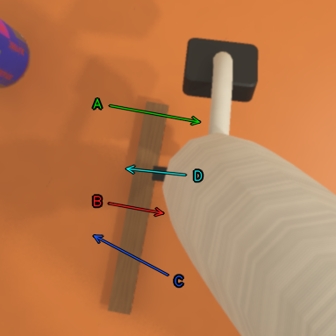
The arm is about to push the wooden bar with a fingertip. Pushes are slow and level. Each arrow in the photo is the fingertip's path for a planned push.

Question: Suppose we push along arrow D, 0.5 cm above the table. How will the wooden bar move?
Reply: It slides, and turns counterclockwise by about 20° (seen from above).
